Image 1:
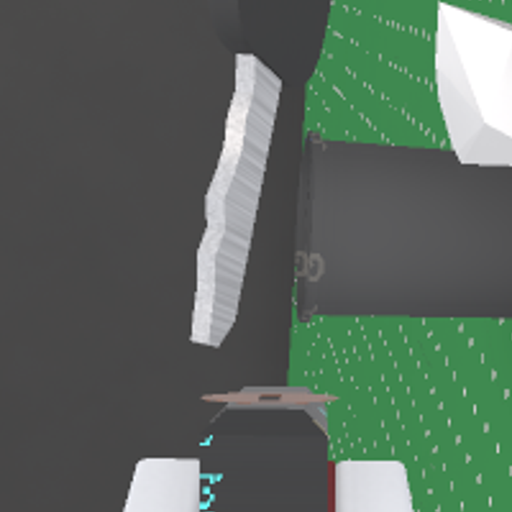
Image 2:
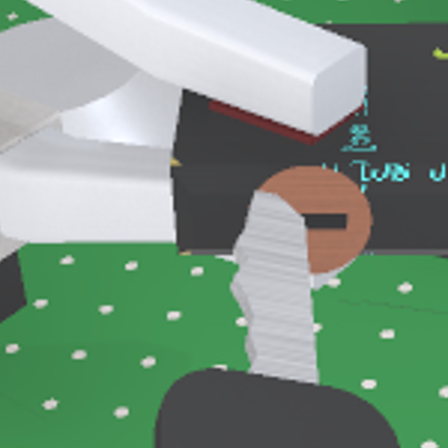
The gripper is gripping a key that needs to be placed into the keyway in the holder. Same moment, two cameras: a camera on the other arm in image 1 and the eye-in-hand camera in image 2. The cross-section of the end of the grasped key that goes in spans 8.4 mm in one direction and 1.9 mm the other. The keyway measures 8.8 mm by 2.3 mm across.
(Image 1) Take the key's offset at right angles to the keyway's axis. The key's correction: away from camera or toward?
Away from the camera.
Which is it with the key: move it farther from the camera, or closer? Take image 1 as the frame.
Move it farther from the camera, 4.4 mm.
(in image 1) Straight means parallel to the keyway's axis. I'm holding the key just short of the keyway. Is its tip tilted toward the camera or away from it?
Toward the camera.
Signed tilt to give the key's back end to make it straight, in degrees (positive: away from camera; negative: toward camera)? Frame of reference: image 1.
-4°
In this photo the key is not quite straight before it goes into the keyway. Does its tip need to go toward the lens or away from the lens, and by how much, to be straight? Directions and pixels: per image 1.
Away from the lens, 4°
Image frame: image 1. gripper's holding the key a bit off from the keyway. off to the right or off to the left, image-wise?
to the left
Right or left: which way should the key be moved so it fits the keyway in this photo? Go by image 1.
right
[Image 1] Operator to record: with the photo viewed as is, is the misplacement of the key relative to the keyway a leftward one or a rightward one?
Leftward
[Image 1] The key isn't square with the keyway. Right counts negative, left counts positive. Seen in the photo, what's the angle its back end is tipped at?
-12°
